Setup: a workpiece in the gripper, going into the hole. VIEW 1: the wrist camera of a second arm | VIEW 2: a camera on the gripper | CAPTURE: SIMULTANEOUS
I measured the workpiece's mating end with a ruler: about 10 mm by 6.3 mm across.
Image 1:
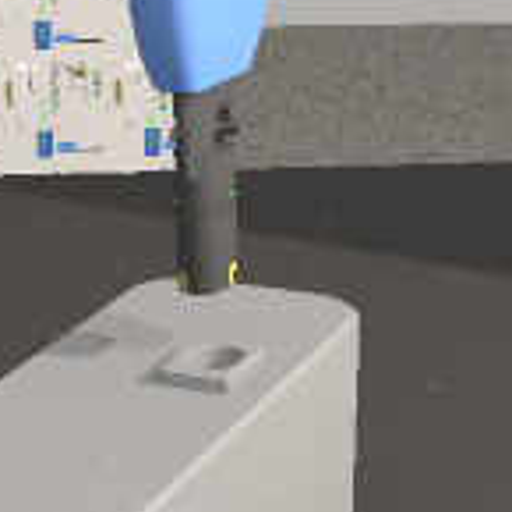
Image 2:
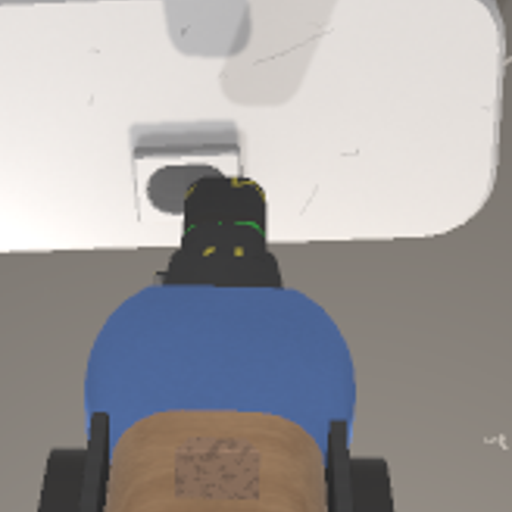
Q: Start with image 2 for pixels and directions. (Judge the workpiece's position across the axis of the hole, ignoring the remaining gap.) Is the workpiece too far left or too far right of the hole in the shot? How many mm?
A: Right, 5 mm
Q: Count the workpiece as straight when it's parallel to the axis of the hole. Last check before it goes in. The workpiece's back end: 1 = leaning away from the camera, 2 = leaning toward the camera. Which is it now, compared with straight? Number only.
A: 2
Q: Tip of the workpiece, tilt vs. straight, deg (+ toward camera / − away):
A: -2.1°
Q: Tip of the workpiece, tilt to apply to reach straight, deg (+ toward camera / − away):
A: 2.1°
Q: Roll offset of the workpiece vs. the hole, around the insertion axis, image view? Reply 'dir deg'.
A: cw 4.1
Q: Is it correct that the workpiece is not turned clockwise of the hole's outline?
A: No
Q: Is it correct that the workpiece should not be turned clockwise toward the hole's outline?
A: Yes
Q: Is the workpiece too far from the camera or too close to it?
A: Too close to the camera, by 3 mm.
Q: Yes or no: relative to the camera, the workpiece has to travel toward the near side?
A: No
